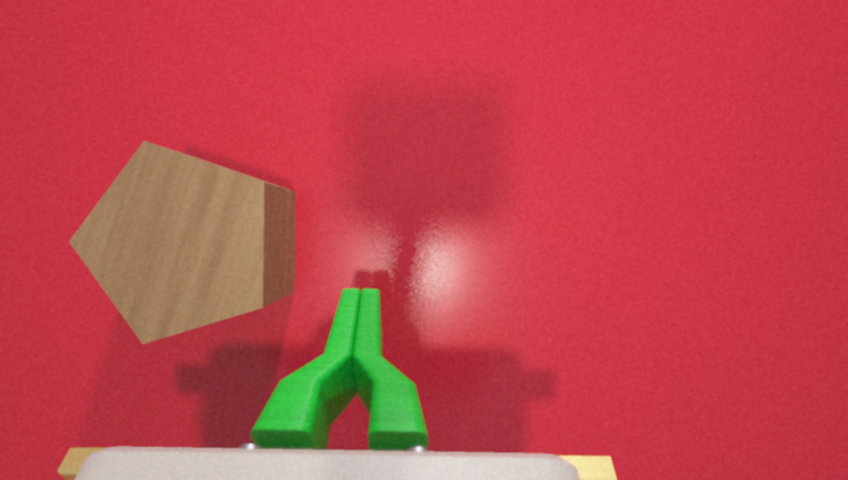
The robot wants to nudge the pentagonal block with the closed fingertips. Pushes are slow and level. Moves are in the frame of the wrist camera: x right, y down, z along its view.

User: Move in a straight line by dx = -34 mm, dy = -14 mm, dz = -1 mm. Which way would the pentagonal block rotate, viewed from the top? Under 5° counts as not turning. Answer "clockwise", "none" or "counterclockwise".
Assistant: none

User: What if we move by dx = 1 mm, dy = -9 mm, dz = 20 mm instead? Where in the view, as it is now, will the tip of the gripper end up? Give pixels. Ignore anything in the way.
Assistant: (373, 277)

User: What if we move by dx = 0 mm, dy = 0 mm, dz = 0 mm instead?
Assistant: (363, 310)
